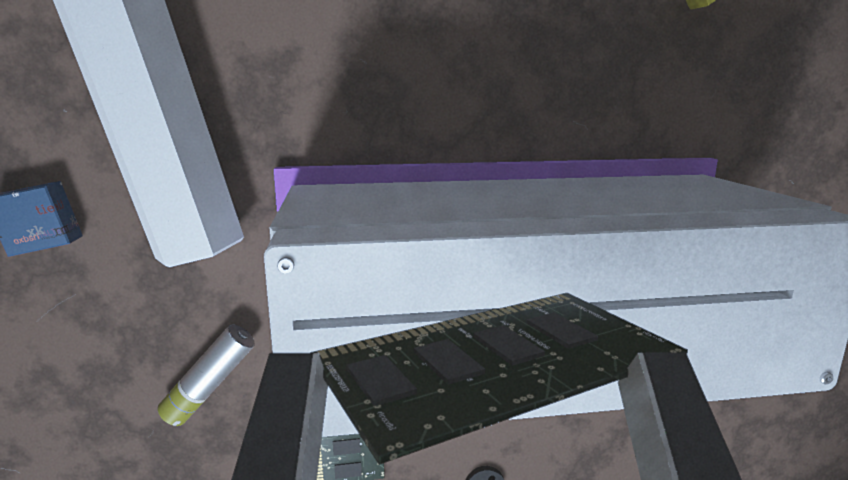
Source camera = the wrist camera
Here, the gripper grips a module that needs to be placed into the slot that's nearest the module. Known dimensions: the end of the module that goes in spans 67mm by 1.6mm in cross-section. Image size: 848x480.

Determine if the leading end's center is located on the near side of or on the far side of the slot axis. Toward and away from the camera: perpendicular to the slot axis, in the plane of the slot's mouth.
Near side
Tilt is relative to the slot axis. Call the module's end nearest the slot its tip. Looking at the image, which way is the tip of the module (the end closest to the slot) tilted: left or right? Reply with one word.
left
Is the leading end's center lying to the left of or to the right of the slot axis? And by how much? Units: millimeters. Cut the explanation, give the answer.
9 mm right
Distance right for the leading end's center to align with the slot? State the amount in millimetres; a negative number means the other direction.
-9
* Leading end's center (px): (454, 321)
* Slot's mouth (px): (416, 317)
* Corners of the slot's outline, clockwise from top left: (292, 320), (532, 305), (531, 315), (293, 330)
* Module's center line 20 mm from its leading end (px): (507, 359)
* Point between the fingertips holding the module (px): (475, 367)
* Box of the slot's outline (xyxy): [292, 305, 532, 330]
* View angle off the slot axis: 26 deg
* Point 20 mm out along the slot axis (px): (426, 351)
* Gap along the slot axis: 28 mm
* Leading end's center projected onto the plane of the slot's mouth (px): (434, 277)
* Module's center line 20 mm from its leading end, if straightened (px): (475, 365)
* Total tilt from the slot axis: 20 deg
